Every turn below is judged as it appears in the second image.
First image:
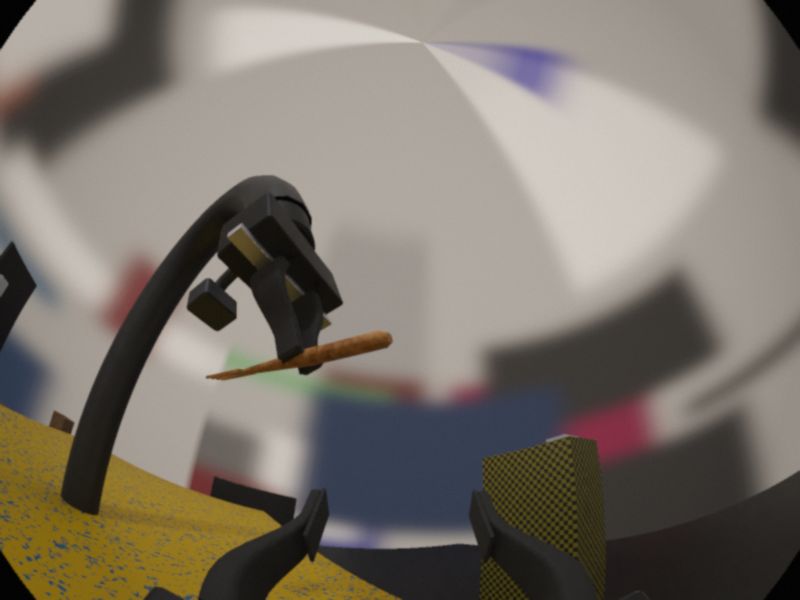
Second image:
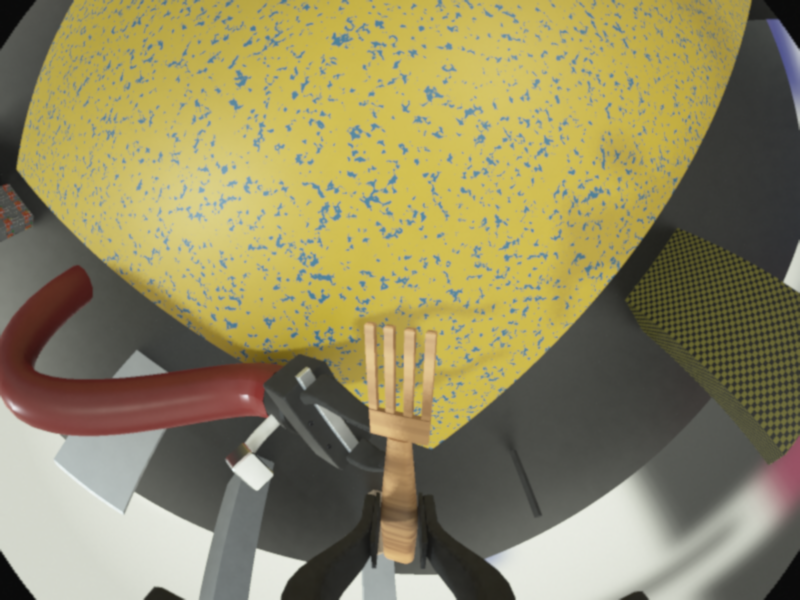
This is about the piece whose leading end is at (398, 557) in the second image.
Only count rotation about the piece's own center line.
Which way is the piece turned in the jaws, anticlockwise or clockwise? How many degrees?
clockwise, 18°

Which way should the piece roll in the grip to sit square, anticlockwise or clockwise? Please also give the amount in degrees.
anticlockwise, 18°
